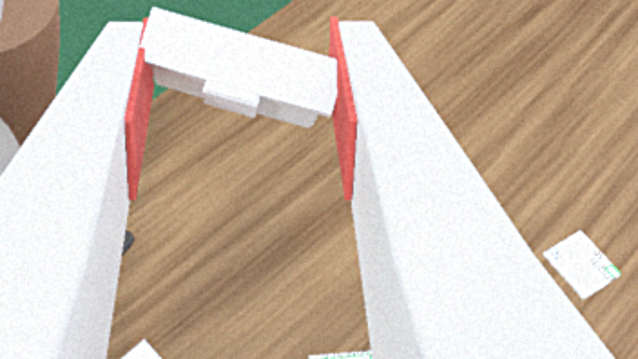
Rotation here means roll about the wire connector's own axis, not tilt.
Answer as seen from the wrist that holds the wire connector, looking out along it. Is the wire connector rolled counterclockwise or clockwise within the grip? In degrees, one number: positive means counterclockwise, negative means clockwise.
-16
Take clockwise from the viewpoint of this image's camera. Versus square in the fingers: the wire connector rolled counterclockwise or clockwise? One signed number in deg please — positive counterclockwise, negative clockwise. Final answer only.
-16
